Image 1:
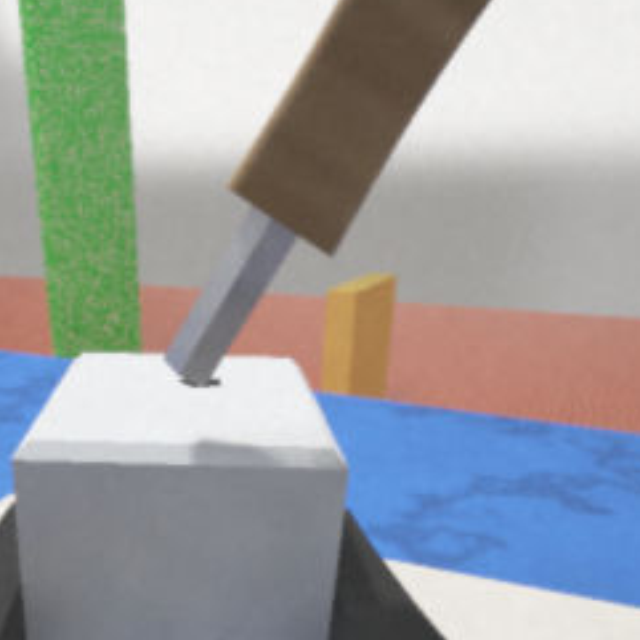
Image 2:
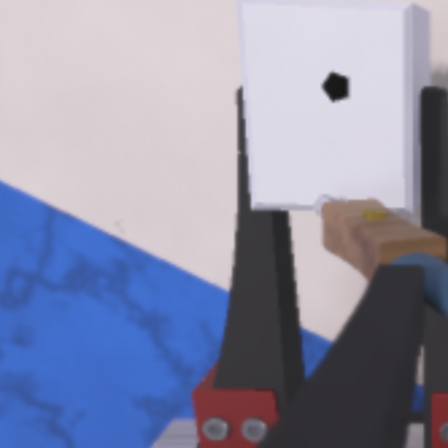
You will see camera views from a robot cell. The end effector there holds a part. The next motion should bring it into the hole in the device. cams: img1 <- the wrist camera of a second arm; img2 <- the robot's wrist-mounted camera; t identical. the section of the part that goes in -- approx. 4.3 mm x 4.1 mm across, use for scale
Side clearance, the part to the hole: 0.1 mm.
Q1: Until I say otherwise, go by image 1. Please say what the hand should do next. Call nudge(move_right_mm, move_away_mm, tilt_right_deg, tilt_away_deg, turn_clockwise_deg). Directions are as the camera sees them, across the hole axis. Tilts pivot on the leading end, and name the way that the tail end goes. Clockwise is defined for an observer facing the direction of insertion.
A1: nudge(1.5, 19.1, -29, 1, 0)
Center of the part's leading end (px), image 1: (185, 373)
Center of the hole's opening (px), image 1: (201, 381)
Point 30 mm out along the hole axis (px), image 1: (211, 61)
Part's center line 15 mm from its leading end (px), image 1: (286, 205)
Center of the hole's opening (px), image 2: (336, 87)
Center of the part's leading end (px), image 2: (324, 205)
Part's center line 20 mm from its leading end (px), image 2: (365, 234)
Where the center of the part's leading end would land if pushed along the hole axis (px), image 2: (331, 199)
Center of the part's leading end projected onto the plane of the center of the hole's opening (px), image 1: (184, 439)
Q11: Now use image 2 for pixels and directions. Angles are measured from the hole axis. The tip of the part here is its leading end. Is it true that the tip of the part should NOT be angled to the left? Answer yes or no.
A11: yes
